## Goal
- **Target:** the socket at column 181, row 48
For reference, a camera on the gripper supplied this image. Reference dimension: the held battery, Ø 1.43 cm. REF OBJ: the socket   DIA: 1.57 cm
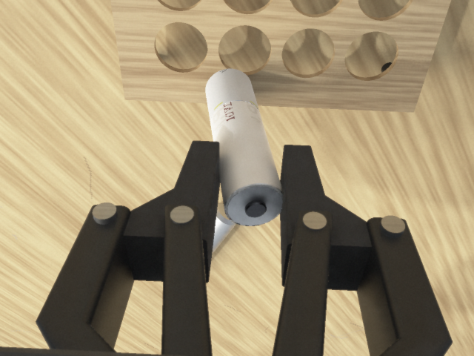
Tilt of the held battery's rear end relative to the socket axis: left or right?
Right
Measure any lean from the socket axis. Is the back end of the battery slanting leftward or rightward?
It slants rightward.
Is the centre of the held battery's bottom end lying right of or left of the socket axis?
Right
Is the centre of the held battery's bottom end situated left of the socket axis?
No
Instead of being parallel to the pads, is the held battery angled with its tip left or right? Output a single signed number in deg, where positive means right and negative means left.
-11
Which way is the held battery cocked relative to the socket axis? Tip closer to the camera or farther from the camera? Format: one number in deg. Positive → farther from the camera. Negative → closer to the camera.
-1
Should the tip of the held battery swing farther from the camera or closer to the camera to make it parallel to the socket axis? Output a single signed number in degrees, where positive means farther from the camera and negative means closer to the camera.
1
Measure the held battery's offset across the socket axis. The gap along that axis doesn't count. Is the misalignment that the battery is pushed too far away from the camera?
Yes
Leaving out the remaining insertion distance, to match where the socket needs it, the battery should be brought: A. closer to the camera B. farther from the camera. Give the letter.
A
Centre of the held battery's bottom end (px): (228,88)
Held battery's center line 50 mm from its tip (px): (255,206)
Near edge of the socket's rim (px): (184,22)
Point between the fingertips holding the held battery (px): (250,166)
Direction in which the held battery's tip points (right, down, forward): [-0.15, -0.69, 0.71]
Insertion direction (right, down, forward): [0.01, -0.66, 0.75]
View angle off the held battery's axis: 33 degrees
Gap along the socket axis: 3 mm
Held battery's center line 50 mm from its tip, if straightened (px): (220,200)
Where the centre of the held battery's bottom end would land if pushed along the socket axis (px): (228,83)
